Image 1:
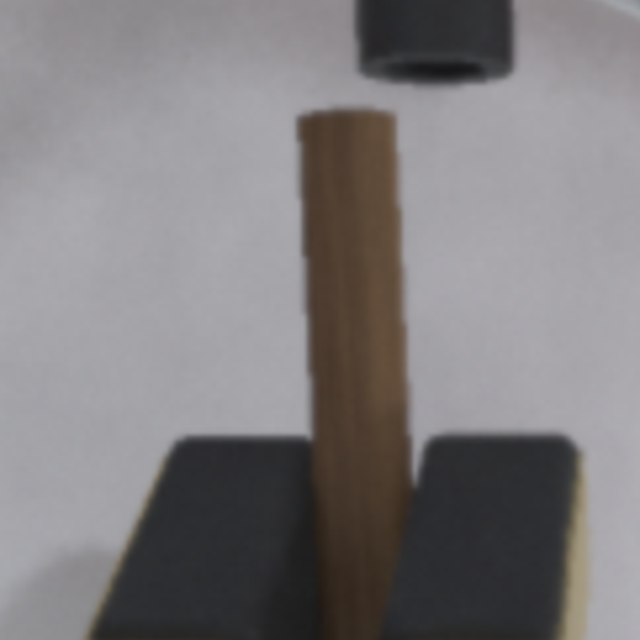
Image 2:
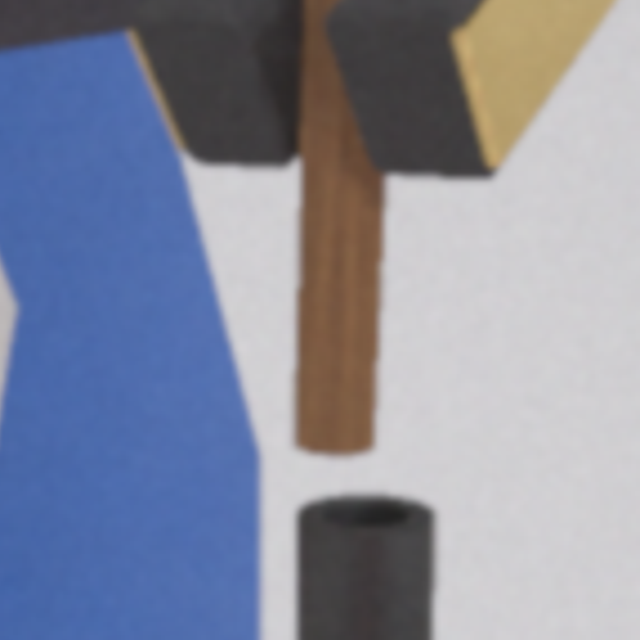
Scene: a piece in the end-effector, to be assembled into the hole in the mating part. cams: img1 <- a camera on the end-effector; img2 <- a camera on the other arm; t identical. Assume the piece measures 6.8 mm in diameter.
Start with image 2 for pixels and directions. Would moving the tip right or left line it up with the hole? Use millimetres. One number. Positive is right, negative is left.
2.6
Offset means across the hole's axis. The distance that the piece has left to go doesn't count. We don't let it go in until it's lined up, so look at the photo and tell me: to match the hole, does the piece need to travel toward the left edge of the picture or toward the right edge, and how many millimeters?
Toward the right edge, 2.6 mm
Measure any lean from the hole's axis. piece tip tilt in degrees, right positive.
-2
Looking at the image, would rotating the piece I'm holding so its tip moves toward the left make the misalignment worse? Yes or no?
Yes
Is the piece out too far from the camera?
Yes
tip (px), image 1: [346, 117]
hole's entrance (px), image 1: [435, 70]
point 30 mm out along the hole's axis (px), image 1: [438, 494]
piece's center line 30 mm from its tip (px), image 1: [366, 551]
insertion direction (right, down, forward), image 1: [-0.01, -1.00, 0.02]
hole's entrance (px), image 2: [366, 513]
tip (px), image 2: [333, 445]
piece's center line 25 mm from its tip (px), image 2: [345, 130]
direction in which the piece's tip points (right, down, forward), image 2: [-0.03, 0.95, 0.30]
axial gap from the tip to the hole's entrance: 3.9 mm
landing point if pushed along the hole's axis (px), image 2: [333, 490]
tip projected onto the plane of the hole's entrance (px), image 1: [346, 61]
